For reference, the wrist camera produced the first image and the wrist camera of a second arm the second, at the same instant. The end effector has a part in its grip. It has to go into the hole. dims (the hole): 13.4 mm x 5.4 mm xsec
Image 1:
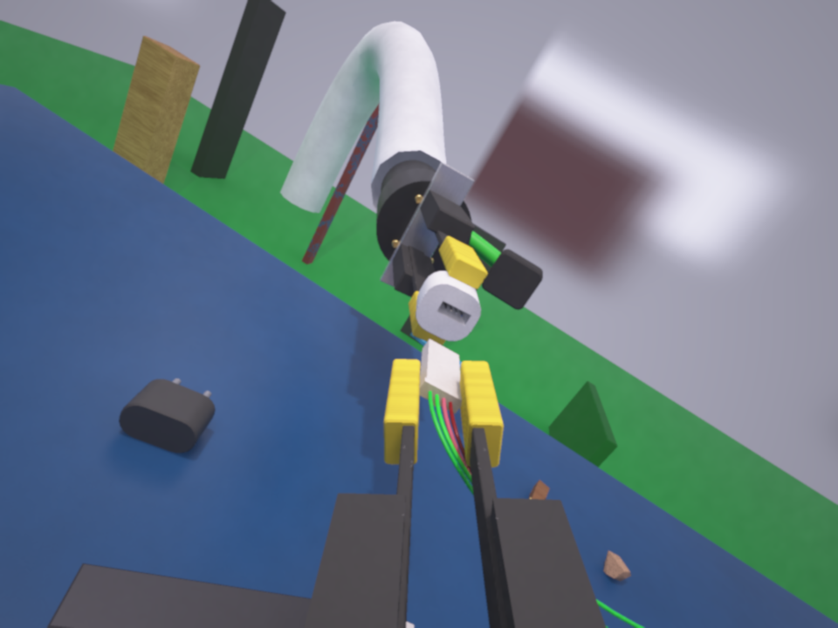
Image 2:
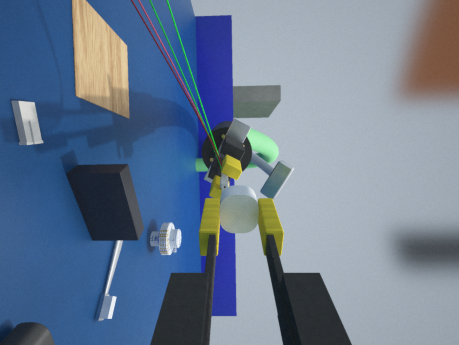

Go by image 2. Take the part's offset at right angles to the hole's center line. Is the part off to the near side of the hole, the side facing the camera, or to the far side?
far
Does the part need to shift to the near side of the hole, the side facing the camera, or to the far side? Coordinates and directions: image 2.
near
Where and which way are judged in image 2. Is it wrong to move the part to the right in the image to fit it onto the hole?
No
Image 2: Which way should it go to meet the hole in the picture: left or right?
Right
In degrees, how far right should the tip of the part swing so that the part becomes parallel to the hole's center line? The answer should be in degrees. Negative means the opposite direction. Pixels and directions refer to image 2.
-1.1
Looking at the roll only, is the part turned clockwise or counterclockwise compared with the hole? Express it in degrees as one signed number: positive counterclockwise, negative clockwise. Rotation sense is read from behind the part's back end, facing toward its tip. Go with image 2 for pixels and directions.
-2.6
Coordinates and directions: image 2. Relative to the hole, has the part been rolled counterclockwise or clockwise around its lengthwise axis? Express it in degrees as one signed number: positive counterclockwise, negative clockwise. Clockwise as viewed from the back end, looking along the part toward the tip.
-2.6
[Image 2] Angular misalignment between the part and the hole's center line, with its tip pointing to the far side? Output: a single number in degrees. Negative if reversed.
-1.2
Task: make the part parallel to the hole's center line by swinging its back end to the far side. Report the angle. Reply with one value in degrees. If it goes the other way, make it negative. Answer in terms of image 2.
-1.2
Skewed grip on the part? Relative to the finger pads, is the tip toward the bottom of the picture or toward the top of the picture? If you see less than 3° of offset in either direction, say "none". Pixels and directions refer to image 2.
none
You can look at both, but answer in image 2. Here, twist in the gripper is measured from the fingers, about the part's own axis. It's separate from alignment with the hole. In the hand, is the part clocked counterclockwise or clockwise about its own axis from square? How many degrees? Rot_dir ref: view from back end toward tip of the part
clockwise, 29.7°
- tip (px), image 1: (440, 351)
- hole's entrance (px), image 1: (454, 313)
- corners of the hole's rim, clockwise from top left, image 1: (443, 300), (471, 315), (464, 325), (436, 311)
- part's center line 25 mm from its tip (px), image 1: (440, 388)
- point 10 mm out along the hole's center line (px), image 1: (455, 323)
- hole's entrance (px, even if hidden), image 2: (239, 200)
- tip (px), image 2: (225, 191)
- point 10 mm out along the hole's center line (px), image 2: (239, 194)
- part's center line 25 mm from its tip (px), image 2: (225, 181)
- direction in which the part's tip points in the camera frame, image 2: [0.02, 0.27, -0.96]
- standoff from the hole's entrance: 17.8 mm
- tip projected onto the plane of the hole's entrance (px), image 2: (224, 202)
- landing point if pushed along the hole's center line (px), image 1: (439, 331)
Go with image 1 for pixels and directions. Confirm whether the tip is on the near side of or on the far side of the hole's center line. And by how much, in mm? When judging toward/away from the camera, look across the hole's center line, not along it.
far side, 7.5 mm
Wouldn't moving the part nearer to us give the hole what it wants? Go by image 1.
Yes
